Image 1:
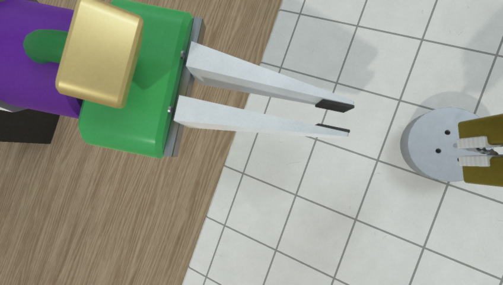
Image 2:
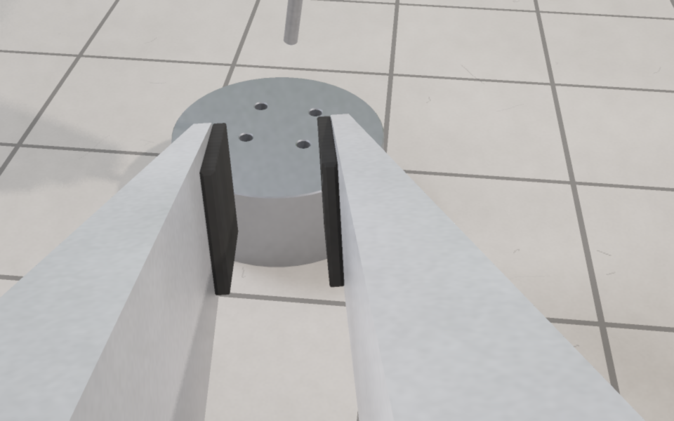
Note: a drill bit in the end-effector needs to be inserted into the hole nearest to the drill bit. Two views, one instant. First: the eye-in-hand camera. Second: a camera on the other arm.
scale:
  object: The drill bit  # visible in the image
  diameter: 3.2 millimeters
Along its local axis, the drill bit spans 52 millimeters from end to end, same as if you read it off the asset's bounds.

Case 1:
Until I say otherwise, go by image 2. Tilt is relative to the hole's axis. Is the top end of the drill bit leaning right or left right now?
Right
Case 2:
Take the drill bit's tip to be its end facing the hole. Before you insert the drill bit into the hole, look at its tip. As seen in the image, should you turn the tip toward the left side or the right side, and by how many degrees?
The right side, 7 degrees
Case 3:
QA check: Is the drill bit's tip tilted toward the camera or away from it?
The tip is tilted 5° away from the camera.
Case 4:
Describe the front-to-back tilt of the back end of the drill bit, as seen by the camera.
Leaning toward the camera
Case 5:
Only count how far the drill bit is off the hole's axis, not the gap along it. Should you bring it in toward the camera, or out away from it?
Out away from it
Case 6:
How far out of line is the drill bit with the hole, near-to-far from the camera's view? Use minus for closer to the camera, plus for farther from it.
-1.0 mm
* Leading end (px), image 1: (455, 145)
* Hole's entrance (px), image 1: (438, 150)
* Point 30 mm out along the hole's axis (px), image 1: (458, 149)
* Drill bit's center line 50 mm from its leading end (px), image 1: (492, 152)
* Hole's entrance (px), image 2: (303, 144)
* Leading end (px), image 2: (290, 41)
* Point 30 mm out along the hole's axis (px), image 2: (301, 33)
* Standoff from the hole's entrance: 28.4 mm
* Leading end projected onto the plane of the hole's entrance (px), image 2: (293, 146)
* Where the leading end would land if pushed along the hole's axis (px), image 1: (437, 147)
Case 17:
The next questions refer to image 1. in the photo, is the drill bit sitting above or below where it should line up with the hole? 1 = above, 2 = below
1
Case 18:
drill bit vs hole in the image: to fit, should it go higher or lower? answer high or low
low
